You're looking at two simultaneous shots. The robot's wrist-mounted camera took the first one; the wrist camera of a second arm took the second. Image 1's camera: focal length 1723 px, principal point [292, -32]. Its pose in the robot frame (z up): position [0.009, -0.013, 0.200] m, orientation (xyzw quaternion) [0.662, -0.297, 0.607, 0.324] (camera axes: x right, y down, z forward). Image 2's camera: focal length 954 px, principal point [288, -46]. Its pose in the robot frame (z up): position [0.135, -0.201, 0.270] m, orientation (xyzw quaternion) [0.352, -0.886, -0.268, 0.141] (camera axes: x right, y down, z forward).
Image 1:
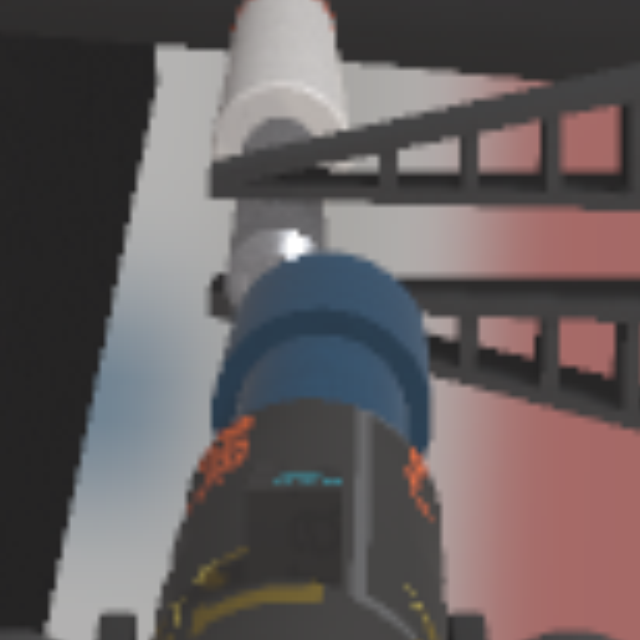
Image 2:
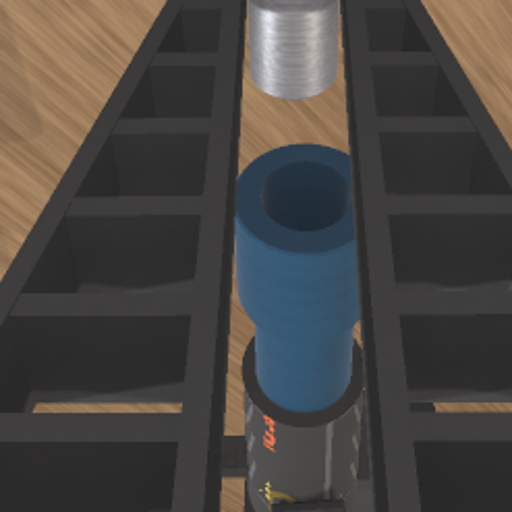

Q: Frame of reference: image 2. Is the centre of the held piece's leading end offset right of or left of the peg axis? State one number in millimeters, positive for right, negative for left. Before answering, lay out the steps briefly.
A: Leading end at [305, 195], peg at [293, 83]
Gap along the axis ≈ 12.7 mm
Pushed straight on, it lands at [306, 109]
Its miss has a component of 12.4 px right
Scale that way ≈ 9.29 px/mm
Offset = 12.4 / 9.29 = 1.3 mm
Final answer: +1.3
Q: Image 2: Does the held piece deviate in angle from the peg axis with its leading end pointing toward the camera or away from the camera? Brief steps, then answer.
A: Leading end at [305, 195]
50 mm back along its center line: [302, 432]
If it were straight, that would be at [305, 450]
The difference has a component of 17.0 px away from the camera
At about 6.77 px/mm, that's 17.0 / 6.77 = 2.5 mm
Its rear end leans asin(2.5 / 50) = 3° that way, so its leading end points toward the camera
Final answer: toward
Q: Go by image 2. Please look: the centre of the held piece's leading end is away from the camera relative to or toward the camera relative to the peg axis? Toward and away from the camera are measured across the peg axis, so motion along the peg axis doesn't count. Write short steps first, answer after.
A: Image 2: leading end at [305, 195], peg at [293, 83]
Image 1: leading end at [327, 346], peg at [277, 286]
Let g be the gap along the axis, d the offset away from image 2's camera, and s the offset to the right in image 2
s ≈ 1.3 mm
In image 2 it looks 12.5 mm out along the axis: 0.77 g - 0.63 d + 0.01 s = 12.5
In image 1 it looks 4.4 mm across the axis (right is positive): -1.0 d + 0.04 s = 4.4
Solving: g = 12.7 mm, d = -4.3 mm
Final answer: toward
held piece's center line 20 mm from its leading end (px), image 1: [319, 439]
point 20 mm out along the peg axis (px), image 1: [275, 362]
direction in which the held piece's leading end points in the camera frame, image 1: [0.05, -0.11, 0.99]
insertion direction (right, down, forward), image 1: [0.00, -0.12, 0.99]
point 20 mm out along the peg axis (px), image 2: [294, 212]
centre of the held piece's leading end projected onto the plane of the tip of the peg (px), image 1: [325, 299]
